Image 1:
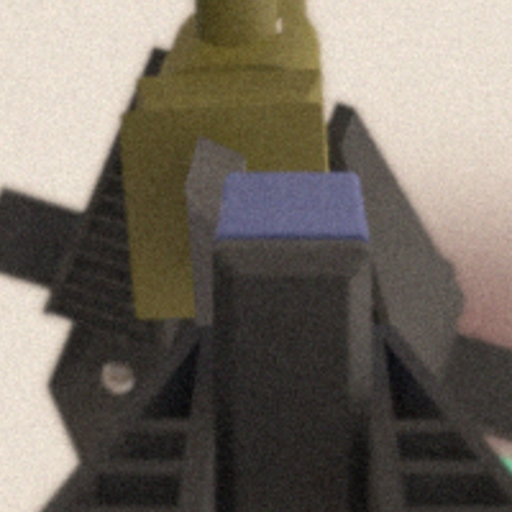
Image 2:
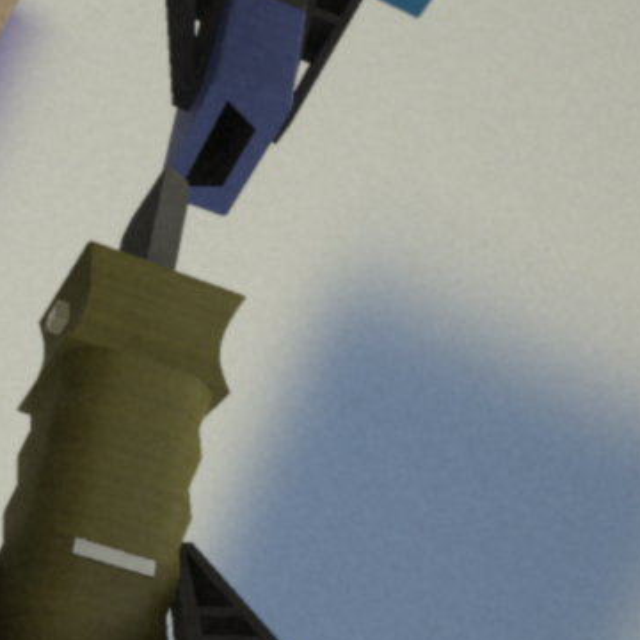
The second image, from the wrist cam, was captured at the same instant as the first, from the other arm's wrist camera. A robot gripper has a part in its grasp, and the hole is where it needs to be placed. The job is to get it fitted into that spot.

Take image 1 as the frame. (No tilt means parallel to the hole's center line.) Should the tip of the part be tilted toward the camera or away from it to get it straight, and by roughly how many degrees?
Toward the camera, 5°
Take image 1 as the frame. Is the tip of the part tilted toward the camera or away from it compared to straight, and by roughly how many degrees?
Away from the camera, 5°
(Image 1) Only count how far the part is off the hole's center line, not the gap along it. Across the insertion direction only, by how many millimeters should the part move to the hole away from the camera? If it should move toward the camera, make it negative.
-1 mm
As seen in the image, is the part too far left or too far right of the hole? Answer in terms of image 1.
Too far left
